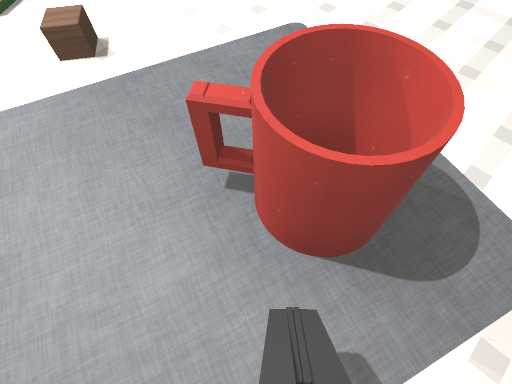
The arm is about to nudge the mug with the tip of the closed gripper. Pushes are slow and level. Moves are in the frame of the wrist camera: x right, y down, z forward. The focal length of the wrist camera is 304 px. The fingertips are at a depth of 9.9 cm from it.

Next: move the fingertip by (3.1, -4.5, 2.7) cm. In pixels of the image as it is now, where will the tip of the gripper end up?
(358, 186)

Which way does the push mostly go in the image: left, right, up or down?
up

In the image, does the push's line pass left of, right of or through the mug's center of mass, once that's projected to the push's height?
Right of it

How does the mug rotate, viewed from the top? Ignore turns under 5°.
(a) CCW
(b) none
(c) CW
a
